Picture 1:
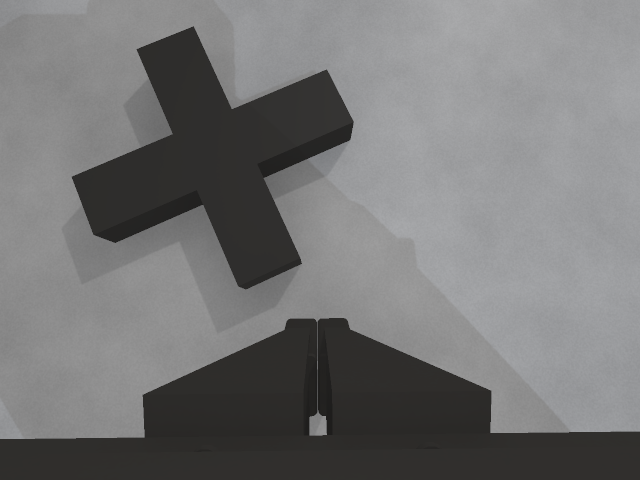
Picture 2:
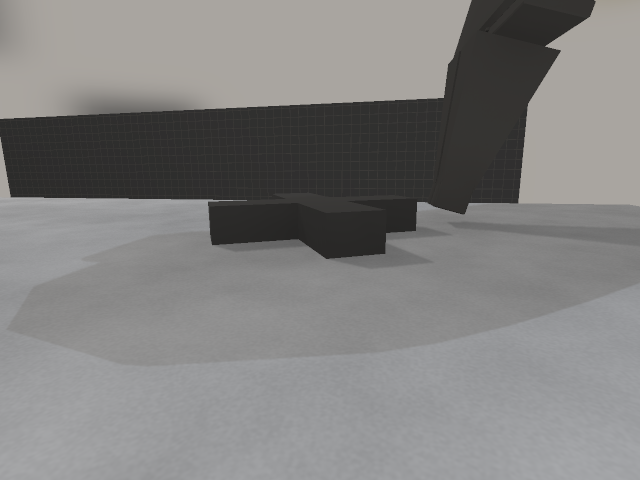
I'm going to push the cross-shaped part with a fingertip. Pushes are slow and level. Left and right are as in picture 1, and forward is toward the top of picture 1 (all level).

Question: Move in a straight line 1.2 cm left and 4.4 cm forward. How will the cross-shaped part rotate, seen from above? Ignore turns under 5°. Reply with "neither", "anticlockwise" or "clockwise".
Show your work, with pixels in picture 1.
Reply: The push goes from [317, 342] to [284, 222].
In picture 1, it goes mostly up.
The center of mass is at [219, 157].
The push's line passes right of the center of mass.
Pushing up, right of the center of mass, turns it counterclockwise.
Answer: anticlockwise
